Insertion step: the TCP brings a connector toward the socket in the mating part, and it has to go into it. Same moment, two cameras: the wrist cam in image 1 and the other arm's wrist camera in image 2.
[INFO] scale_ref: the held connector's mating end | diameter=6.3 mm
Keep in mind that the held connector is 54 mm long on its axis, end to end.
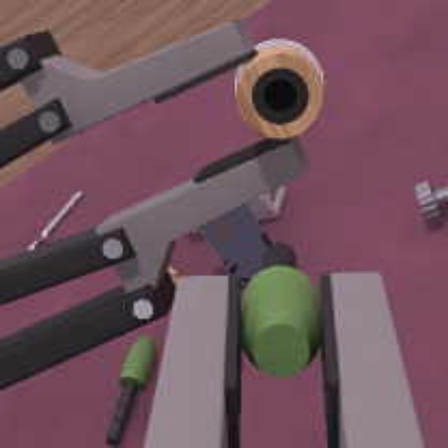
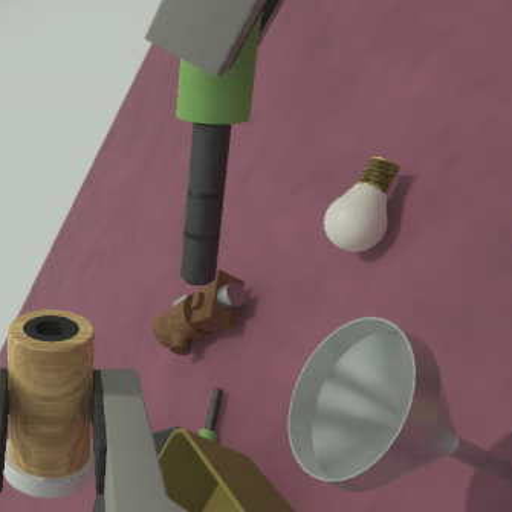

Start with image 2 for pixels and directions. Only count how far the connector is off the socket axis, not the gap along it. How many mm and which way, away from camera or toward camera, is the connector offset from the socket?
10 mm toward the camera.
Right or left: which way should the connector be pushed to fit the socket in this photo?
It should be pushed to the left.
